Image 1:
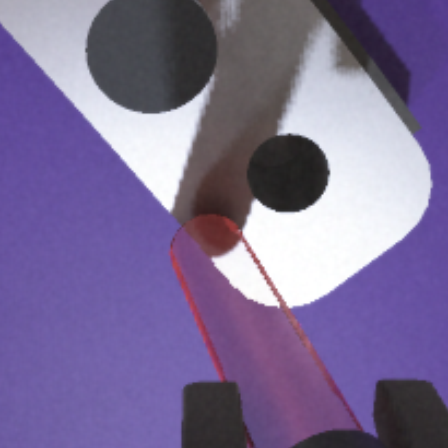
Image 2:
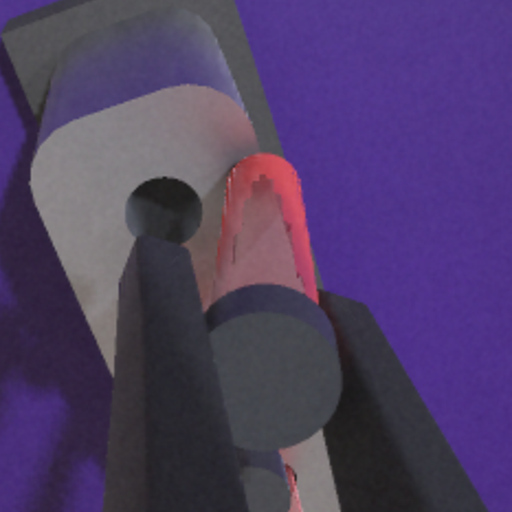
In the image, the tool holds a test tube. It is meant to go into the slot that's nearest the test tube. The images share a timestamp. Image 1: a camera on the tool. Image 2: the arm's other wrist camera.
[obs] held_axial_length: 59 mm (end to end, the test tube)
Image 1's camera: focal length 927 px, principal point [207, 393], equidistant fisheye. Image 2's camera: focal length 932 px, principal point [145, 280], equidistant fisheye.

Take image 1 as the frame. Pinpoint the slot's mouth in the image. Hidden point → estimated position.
[288, 173]
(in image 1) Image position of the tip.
[206, 247]
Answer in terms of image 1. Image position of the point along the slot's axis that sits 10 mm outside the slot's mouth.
[297, 194]
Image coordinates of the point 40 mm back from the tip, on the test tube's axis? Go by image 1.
[288, 406]
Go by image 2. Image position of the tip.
[263, 187]
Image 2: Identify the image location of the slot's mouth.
[163, 213]
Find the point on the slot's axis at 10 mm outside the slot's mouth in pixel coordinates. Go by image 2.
[167, 244]
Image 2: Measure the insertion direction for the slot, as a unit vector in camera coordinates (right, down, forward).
[-0.03, -0.48, 0.88]
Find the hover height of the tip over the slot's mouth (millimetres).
3.1 mm
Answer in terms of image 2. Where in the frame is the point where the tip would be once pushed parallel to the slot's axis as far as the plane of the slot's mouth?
[260, 179]
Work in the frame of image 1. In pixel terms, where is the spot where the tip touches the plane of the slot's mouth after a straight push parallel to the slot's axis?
[205, 239]
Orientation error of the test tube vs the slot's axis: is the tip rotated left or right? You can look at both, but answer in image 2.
Right
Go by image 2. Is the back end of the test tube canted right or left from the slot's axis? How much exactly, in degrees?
Left, 6 degrees
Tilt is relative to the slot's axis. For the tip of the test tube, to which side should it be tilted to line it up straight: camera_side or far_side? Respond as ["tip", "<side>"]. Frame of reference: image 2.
["tip", "camera_side"]
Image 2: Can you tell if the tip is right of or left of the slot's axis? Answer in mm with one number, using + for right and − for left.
14.7
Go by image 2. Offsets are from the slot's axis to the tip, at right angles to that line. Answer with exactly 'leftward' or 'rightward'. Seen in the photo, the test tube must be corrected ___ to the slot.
leftward
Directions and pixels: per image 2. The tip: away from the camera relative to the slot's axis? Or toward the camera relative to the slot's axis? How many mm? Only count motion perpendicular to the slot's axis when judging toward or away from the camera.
Toward, 1.8 mm
